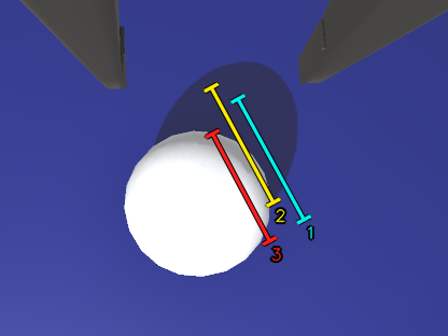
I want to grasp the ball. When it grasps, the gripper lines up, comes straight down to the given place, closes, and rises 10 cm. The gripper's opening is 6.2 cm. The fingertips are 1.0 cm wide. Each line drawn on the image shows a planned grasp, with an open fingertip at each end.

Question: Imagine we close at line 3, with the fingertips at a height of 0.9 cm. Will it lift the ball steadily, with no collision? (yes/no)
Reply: no
